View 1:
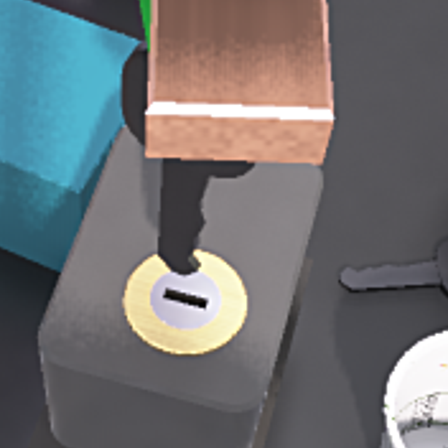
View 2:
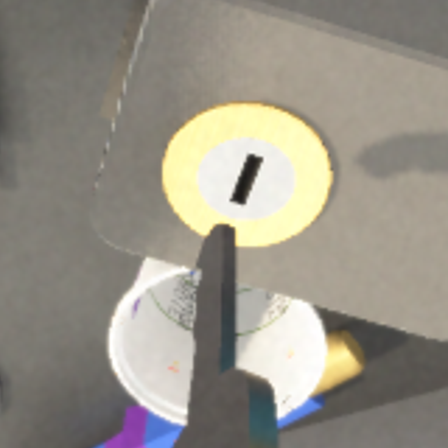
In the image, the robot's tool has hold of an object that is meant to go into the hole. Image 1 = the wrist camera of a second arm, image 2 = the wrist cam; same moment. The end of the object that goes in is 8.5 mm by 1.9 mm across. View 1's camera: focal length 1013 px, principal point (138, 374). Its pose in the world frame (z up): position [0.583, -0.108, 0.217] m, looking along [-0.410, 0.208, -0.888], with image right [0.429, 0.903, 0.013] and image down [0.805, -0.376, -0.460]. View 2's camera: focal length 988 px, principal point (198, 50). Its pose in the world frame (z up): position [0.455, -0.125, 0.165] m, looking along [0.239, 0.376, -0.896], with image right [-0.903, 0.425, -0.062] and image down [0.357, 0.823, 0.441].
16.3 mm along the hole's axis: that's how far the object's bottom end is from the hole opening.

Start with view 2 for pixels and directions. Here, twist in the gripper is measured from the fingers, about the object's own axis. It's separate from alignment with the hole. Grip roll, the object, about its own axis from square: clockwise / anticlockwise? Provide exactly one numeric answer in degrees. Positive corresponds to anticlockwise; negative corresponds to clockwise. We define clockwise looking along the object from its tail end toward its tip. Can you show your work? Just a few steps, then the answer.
Across its tip, its midline runs from (208, 231) to (221, 237)
Square in the fingers, that would run from (208, 234) to (222, 235)
So it's rolled about 24° clockwise
Answer: -24
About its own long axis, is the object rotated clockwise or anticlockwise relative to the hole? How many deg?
clockwise, 9 degrees
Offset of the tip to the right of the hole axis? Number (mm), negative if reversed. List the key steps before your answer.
Tip at (215, 234), hole at (246, 179)
Gap along the axis ≈ 16.3 mm
Pushed straight in, it lands at (220, 167)
Its miss has a component of 26.3 px to the left
Scale that way ≈ 6.83 px/mm
Offset = 26.3 / 6.83 = 3.9 mm
Answer: -3.9
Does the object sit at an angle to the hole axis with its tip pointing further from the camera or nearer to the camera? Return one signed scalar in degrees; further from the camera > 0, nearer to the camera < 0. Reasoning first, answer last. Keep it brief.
If it were straight, the object would be seen about 37° from end-on
It's seen about 37° from end-on
Its tail end leans 37 - 37 = 0°
Answer: 0
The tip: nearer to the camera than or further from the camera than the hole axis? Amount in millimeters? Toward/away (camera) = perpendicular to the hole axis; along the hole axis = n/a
nearer, 1.9 mm
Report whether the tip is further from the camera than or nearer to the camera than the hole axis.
nearer
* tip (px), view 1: (179, 270)
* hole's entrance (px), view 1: (185, 298)
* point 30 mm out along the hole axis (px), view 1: (194, 208)
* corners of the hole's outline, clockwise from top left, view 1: (165, 288), (208, 299), (205, 309), (162, 298)
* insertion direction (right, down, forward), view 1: [-0.01, 0.46, 0.89]
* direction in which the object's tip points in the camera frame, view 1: [-0.01, 0.48, 0.88]
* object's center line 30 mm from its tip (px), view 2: (209, 409)
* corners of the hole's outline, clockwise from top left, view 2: (248, 152), (264, 157), (244, 205), (229, 201)
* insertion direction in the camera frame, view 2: [0.06, -0.44, 0.90]
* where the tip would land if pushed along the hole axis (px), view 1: (175, 314)
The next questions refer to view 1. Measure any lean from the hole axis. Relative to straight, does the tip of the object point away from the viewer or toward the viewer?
toward
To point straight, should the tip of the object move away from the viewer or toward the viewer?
away
